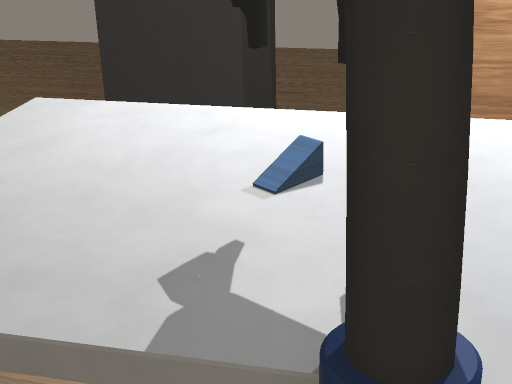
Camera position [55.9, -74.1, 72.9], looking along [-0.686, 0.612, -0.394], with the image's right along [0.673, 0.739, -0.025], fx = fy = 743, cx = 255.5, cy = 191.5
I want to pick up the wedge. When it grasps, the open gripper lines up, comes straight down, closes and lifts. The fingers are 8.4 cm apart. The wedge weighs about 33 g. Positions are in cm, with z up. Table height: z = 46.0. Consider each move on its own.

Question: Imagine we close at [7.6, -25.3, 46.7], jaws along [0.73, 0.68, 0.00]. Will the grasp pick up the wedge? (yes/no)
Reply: no

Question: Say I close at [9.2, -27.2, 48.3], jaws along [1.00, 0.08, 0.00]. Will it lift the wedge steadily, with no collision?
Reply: Yes

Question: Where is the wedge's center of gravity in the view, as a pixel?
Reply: [295, 166]

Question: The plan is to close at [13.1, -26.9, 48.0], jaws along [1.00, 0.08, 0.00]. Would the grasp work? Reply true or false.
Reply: false

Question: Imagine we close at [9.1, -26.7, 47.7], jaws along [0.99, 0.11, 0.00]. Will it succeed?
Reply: Yes.

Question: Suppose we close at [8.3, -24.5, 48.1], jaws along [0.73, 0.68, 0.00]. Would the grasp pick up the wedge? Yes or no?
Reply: No

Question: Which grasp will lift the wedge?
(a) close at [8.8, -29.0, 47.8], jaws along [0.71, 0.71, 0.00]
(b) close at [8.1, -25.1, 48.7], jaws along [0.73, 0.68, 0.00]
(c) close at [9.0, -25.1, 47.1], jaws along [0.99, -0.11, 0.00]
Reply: (c)

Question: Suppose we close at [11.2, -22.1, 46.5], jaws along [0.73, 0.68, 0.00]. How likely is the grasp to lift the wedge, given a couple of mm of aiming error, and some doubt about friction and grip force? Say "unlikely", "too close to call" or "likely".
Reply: unlikely

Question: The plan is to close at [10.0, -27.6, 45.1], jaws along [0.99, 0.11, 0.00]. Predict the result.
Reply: A finger hits the table on the way in.

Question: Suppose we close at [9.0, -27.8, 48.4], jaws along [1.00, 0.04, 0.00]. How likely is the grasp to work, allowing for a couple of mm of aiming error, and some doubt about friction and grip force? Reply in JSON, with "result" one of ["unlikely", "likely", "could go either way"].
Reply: {"result": "could go either way"}
